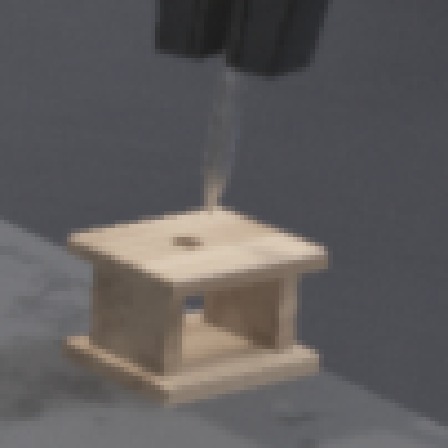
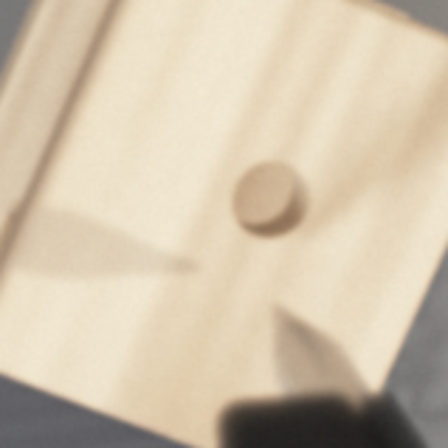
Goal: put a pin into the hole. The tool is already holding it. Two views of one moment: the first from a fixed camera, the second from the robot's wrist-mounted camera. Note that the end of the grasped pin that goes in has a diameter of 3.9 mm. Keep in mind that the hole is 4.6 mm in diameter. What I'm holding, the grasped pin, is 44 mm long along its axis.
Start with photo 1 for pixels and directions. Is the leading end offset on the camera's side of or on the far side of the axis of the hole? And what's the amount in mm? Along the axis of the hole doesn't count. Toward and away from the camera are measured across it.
far side, 4 mm

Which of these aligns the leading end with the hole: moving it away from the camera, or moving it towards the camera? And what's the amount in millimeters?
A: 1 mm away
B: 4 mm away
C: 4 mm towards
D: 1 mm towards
C

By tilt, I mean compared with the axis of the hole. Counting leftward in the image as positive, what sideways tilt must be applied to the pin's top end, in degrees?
6°

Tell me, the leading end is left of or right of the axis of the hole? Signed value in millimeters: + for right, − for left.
3

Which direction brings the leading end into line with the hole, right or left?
left

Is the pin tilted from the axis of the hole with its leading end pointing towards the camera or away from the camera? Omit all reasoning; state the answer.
towards
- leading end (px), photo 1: [209, 213]
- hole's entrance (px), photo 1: [186, 242]
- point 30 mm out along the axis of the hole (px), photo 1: [200, 25]
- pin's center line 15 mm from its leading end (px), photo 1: [227, 105]
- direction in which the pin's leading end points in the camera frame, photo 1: [-0.16, 0.92, 0.36]
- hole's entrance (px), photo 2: [270, 199]
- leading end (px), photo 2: [276, 307]
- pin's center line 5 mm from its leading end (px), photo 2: [305, 357]
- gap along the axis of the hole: 3 mm
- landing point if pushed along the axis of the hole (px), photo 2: [256, 285]
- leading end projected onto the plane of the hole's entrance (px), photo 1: [207, 235]
